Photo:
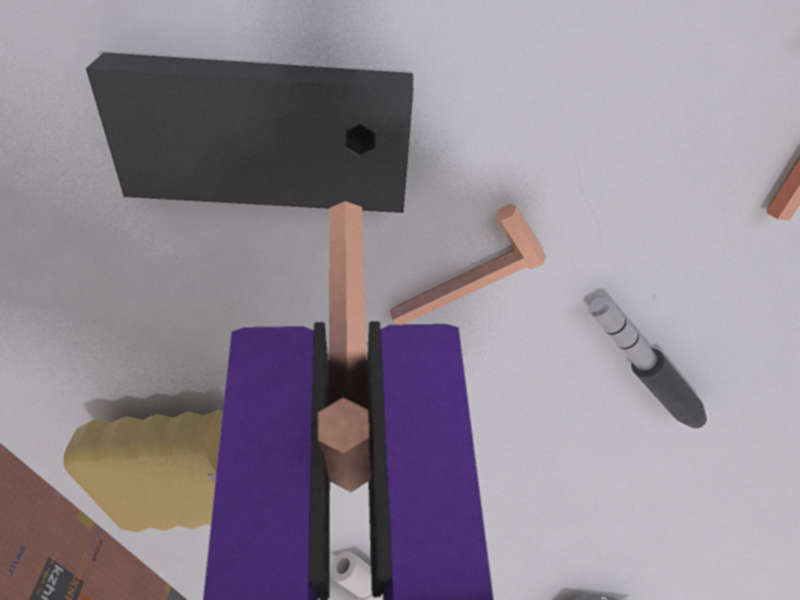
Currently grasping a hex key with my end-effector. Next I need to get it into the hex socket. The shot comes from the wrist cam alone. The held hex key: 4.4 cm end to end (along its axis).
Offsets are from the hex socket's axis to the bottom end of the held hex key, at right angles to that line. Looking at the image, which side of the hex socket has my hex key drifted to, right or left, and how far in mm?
Left, 0.8 mm
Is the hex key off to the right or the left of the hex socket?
It's off to the left.
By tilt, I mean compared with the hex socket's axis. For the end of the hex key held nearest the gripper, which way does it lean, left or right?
right
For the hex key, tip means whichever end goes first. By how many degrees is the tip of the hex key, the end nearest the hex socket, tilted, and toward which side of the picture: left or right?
6° to the left
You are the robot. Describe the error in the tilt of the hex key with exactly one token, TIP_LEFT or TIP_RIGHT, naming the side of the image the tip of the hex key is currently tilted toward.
TIP_LEFT
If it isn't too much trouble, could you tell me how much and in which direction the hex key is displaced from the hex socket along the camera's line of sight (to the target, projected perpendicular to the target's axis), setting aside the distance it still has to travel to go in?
2.0 mm toward the camera
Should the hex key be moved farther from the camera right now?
Yes
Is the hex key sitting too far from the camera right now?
No
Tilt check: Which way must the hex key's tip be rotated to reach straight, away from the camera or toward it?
The tip must be rotated 16° away from the camera.
